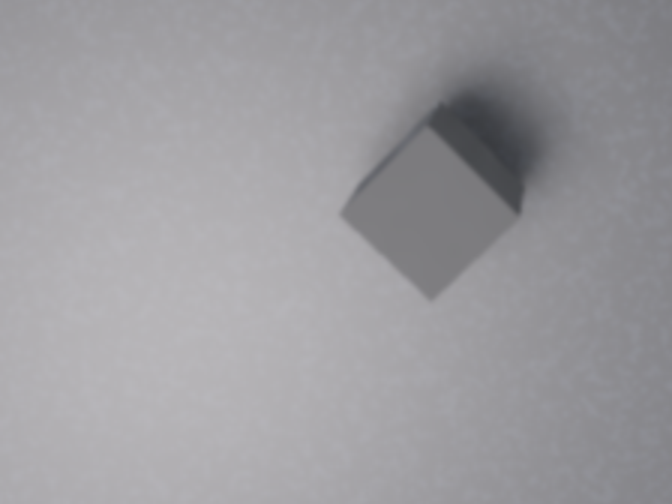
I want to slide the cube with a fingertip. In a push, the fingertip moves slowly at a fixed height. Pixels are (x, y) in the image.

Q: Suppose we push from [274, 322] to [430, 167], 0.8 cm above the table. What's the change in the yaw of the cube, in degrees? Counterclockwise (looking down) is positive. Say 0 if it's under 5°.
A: -44
